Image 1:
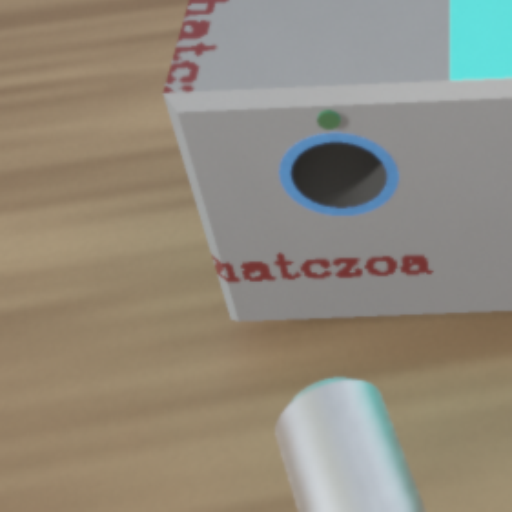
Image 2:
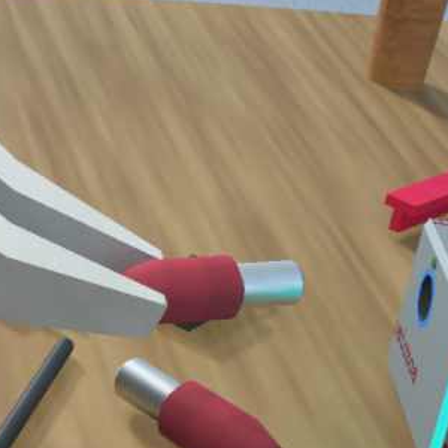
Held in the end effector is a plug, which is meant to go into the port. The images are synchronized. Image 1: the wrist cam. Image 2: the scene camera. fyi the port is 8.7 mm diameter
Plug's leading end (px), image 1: [324, 402]
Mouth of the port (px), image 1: [339, 175]
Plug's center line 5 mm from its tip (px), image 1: [344, 459]
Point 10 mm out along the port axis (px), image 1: [330, 262]
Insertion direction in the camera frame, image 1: [-0.02, -0.66, 0.75]
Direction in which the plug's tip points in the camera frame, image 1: [-0.37, -0.61, 0.70]
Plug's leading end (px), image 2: [297, 282]
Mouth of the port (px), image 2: [425, 298]
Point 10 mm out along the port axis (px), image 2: [370, 291]
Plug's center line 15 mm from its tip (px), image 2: [222, 287]
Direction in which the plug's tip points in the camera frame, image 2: [0.96, -0.06, 0.27]
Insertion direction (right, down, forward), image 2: [0.99, 0.13, -0.04]
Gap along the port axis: 23.6 mm
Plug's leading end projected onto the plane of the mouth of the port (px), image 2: [426, 299]
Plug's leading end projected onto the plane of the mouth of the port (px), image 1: [345, 174]
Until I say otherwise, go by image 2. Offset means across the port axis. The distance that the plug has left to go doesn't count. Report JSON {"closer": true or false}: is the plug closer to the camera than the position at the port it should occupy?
{"closer": true}
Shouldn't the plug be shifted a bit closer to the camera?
No
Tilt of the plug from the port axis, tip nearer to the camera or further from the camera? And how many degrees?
18° further
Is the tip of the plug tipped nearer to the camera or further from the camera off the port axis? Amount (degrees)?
18° further
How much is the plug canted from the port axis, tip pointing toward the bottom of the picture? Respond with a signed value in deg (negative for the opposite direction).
-10
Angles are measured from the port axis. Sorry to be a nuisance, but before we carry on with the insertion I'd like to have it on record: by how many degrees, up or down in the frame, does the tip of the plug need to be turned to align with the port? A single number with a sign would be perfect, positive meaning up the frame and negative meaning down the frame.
-10°
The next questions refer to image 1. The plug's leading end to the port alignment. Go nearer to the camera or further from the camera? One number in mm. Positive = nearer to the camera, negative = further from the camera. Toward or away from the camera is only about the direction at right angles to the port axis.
-0.2
